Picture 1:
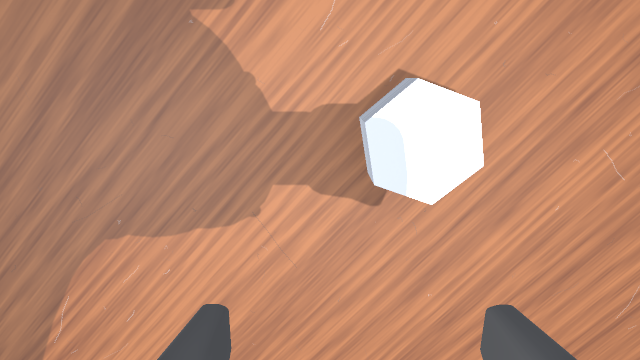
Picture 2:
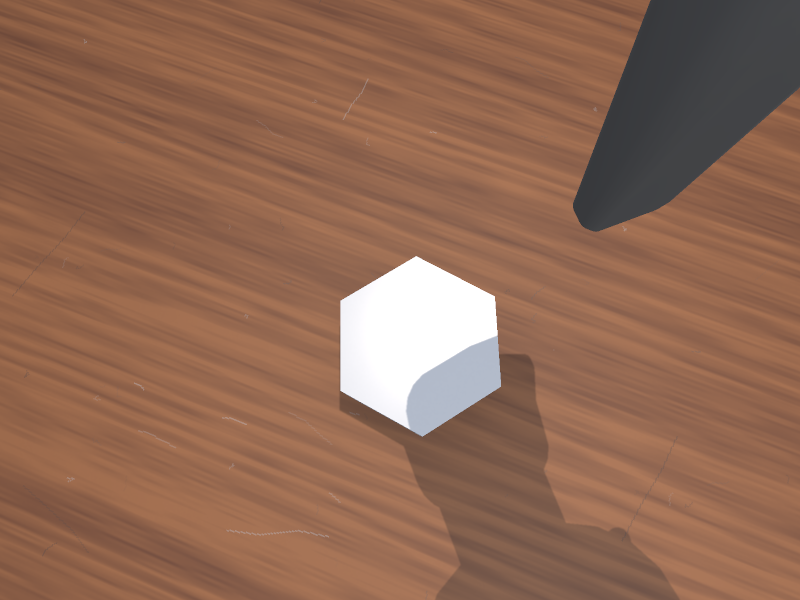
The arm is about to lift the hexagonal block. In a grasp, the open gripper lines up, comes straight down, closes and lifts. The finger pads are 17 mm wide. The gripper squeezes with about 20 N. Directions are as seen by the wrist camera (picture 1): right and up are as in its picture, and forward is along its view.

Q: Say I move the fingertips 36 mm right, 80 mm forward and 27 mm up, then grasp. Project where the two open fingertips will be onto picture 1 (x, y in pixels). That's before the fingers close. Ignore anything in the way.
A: (348, 202) and (484, 202)

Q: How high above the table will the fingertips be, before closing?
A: 11 mm

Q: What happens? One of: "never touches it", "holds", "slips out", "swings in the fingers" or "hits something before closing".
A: slips out

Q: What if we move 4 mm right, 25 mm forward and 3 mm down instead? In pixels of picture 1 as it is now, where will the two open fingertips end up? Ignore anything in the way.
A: (261, 305) and (459, 306)

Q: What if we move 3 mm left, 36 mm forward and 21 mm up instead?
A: (246, 226) and (428, 227)

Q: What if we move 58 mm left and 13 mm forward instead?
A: (37, 311) and (259, 311)

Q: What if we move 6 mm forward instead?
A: (235, 319) and (472, 319)

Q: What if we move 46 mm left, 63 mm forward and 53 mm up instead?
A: (157, 141) and (307, 142)

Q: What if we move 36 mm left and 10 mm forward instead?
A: (106, 315) and (335, 316)
